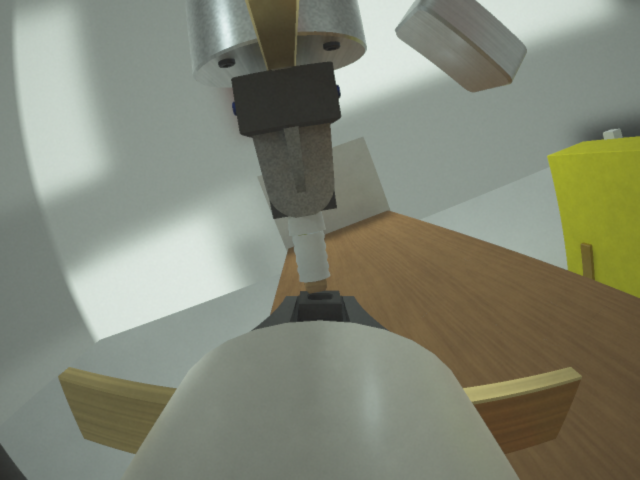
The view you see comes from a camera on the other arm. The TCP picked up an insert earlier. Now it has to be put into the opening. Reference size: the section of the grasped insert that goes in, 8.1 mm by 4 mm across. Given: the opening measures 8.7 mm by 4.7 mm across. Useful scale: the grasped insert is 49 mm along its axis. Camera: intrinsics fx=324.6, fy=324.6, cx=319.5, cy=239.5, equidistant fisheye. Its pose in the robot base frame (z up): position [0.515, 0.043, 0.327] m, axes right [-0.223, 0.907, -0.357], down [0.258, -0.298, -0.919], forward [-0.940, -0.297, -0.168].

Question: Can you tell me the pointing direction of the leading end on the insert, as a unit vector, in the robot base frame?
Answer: [-0.02, -0.23, -0.97]
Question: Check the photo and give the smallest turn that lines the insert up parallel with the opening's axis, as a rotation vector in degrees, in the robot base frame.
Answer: [-8, -1, 0]
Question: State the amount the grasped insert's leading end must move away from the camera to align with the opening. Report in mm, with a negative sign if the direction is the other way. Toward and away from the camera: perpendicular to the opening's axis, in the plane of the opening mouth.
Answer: -2.5
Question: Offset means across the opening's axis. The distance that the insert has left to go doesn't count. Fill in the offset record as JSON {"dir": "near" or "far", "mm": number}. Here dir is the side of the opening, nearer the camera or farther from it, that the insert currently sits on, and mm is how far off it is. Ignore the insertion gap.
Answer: {"dir": "far", "mm": 2.5}
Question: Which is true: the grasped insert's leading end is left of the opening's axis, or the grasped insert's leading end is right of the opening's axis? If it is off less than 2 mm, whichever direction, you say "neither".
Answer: neither
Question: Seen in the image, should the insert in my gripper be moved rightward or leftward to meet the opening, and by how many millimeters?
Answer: Rightward, 1.2 mm
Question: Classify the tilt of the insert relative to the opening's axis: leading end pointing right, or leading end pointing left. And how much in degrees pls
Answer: 8.5 degrees right
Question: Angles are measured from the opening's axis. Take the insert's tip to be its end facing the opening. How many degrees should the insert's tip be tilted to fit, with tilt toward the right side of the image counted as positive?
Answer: -8.5°
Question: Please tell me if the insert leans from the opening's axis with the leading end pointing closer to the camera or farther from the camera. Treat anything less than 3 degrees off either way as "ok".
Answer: ok
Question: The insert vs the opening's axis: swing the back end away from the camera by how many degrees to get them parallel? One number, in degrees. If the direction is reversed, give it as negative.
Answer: -1.1
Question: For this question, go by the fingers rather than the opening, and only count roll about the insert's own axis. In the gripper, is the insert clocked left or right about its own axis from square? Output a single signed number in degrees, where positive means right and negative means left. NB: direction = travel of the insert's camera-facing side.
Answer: 4.5
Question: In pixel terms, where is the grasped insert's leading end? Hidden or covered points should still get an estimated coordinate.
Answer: x=316, y=290
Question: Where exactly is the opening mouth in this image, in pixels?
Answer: x=320, y=296
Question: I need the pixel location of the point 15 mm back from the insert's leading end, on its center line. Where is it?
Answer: x=310, y=251
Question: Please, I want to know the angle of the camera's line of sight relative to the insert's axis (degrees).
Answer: 67.1
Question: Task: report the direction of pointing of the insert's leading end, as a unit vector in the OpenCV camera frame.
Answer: [0.14, 0.96, 0.25]
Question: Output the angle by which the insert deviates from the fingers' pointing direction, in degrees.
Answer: 2.3
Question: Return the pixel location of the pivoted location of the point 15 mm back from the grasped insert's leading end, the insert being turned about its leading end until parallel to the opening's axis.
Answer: x=316, y=251
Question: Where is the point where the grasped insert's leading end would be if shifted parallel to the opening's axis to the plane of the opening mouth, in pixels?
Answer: x=316, y=293
